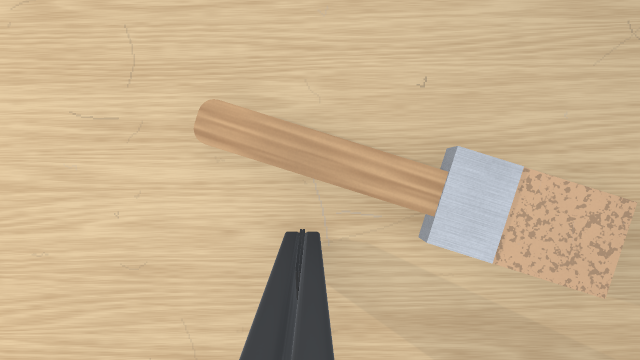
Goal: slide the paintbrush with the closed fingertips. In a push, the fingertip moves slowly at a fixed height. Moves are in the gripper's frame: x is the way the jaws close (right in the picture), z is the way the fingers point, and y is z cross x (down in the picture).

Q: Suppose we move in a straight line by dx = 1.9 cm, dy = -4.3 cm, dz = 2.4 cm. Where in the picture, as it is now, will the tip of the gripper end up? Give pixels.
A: (351, 123)

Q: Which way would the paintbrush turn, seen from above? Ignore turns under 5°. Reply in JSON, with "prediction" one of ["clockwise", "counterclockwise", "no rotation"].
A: {"prediction": "clockwise"}
